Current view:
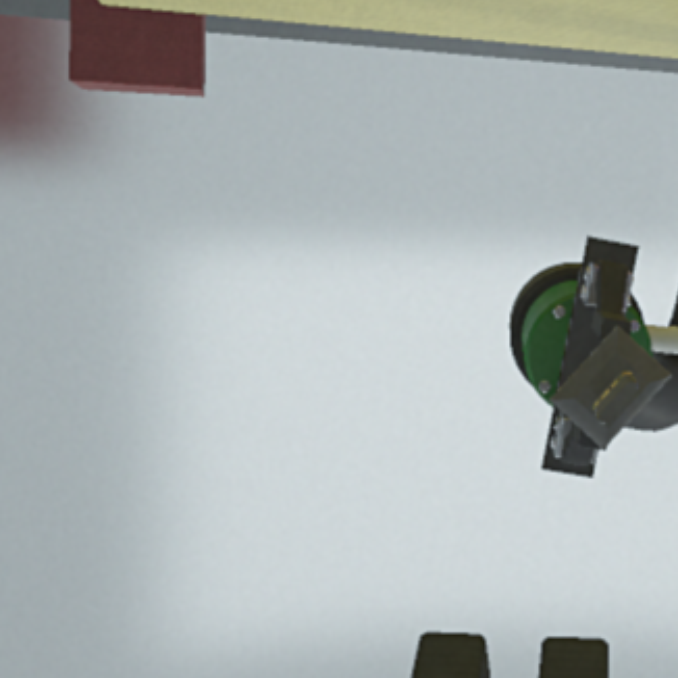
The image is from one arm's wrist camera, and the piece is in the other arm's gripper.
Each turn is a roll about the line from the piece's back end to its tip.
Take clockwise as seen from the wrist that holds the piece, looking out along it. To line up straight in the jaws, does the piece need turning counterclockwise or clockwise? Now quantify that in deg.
clockwise, 32°
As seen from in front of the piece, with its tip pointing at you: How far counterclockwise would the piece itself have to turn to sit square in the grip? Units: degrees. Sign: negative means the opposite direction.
32
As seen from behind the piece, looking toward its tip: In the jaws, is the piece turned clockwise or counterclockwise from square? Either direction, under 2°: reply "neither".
counterclockwise
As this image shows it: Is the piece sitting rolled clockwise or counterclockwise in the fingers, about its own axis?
clockwise
